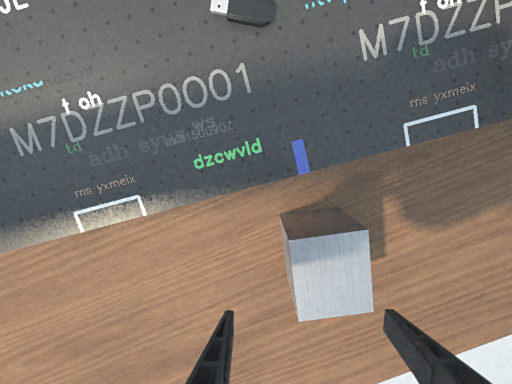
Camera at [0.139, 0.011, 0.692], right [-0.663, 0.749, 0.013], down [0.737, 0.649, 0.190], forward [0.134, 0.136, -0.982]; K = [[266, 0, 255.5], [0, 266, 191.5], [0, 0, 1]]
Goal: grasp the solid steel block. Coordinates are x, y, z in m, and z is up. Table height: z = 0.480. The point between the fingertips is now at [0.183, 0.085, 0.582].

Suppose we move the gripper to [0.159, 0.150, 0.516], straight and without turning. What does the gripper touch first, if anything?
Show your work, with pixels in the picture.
Path of the gripper's tip: [309, 320] to [377, 290]
Height above the table: 0.102 m to 0.036 m
After 0.064 m, a finger hits the solid steel block at [306, 290].
Answer: The solid steel block
